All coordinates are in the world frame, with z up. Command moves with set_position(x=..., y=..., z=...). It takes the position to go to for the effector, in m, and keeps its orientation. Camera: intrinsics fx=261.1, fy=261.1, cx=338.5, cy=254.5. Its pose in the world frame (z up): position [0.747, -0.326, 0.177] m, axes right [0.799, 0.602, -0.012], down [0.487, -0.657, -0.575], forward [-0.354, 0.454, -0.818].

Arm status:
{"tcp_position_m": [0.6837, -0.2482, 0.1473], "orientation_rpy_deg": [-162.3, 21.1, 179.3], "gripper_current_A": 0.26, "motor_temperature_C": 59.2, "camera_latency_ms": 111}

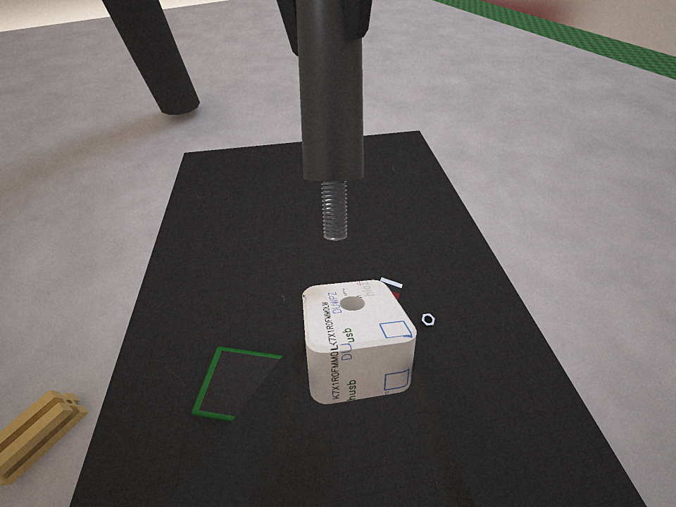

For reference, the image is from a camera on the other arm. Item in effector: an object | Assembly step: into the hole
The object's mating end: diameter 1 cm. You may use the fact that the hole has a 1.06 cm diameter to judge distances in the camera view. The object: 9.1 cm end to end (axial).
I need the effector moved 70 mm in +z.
set_position(x=0.6837, y=-0.2482, z=0.2173)
